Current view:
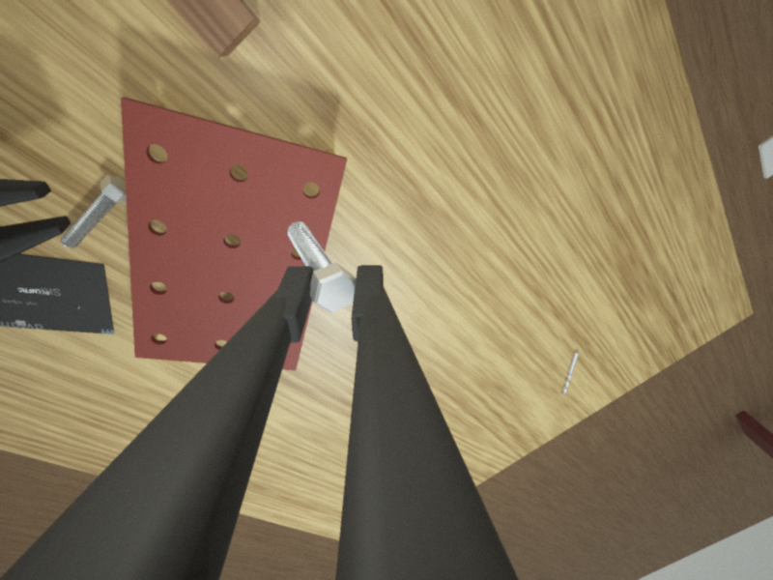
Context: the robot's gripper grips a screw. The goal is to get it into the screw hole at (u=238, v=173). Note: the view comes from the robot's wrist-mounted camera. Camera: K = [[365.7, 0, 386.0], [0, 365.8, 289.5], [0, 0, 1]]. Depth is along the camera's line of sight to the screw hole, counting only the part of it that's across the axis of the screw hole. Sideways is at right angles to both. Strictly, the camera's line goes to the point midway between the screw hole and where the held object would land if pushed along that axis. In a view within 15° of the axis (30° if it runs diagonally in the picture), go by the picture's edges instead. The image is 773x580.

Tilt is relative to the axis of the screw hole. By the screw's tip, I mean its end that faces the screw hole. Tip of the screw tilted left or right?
Left
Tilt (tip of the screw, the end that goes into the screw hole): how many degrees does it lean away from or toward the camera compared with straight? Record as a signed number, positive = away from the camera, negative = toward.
6°
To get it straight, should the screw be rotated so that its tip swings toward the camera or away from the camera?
Toward the camera
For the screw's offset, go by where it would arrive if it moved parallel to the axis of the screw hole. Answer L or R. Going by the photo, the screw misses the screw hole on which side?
R
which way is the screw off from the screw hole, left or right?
right
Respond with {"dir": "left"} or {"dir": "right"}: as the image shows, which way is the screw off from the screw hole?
{"dir": "right"}
